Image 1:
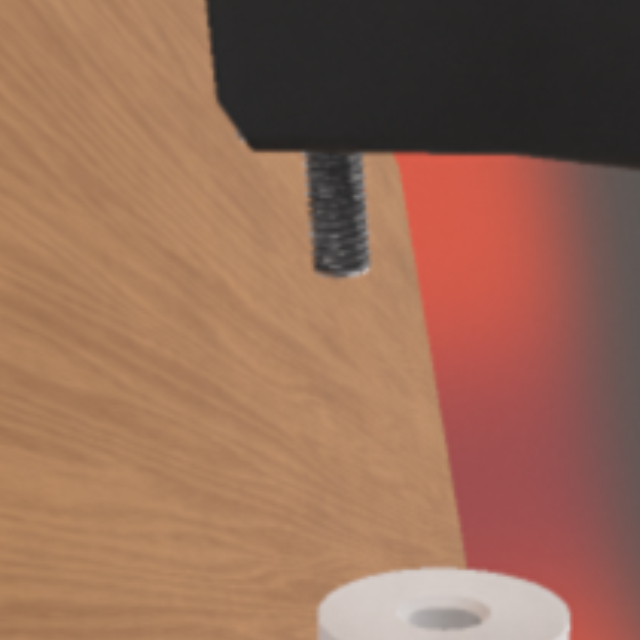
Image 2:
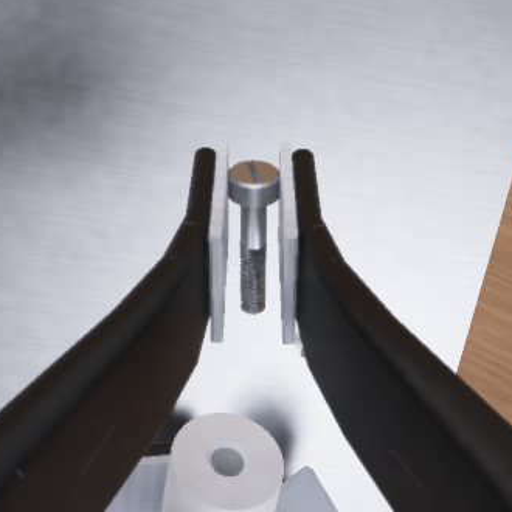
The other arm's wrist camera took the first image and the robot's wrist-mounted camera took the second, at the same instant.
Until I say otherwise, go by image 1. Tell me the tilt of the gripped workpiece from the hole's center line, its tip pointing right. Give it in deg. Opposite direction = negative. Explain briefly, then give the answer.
Tip at [341, 269]
10 mm back along its center line: [330, 115]
If it were straight, that would be at [340, 111]
The difference has a component of 9.5 px left
At about 15.85 px/mm, that's 9.5 / 15.85 = 0.6 mm
Its tail end leans asin(0.6 / 10) = 3° that way, so its tip points right
Answer: 3
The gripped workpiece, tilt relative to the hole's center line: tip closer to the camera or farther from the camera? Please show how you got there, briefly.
If it were straight, the gripped workpiece would be seen about 80° from end-on
It's seen about 72° from end-on
Its tail end leans 80 - 72 = 8° closer to the camera, so its tip points farther from the camera
Answer: Farther
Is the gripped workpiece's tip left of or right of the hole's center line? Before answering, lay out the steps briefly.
Tip at [341, 269], hole at [443, 612]
Gap along the axis ≈ 23.5 mm
Pushed straight in, it lands at [345, 601]
Its miss has a component of 98.4 px left
Scale that way ≈ 14.19 px/mm
Offset = 98.4 / 14.19 = 6.9 mm
Answer: Left
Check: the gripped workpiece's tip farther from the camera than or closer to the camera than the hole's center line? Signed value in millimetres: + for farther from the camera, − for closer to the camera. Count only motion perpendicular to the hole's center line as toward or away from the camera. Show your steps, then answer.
Image 1: tip at [341, 269], hole at [443, 612]
Image 2: tip at [252, 306], hole at [227, 458]
Let g be the gap along the axis, d the offset away from image 1's camera, and s the offset to the right in image 1
s ≈ -6.9 mm
In image 1 it looks 22.4 mm out along the axis: 0.93 g + 0.37 d + 0.01 s = 22.4
In image 2 it looks -1.0 mm across the axis (right is positive): 0.91 d + 0.4 s = -1.0
Solving: g = 23.4 mm, d = 1.9 mm
Answer: 1.9
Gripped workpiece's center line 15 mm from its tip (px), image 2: [253, 222]
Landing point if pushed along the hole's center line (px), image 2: [229, 421]
